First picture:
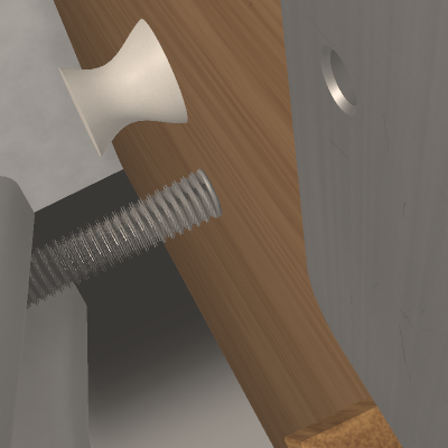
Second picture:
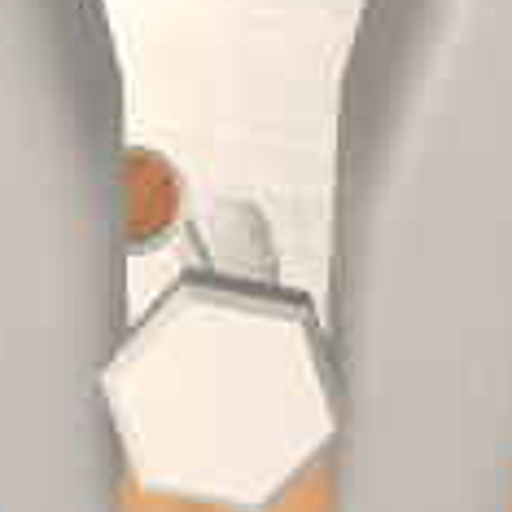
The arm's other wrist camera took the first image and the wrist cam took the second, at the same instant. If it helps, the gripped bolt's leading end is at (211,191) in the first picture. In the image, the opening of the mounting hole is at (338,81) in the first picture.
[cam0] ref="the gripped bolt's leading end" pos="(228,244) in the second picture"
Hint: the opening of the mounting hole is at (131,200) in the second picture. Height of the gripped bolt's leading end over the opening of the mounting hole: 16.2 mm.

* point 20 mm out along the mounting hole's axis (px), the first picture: (165,165)
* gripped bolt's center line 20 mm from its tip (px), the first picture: (50,269)
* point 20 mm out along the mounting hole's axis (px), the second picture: (114,256)
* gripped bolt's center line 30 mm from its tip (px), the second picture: (225,369)
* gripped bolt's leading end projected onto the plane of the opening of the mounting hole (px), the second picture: (229,200)
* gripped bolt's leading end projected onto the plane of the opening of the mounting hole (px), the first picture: (343,127)
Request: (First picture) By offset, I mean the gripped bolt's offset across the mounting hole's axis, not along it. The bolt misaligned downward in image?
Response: Yes
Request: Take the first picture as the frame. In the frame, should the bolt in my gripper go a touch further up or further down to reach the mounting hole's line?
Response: up
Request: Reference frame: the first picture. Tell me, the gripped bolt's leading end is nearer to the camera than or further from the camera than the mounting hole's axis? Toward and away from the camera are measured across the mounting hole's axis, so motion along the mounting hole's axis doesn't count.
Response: further
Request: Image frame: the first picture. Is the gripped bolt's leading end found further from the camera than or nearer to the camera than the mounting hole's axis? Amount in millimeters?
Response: further, 5 mm
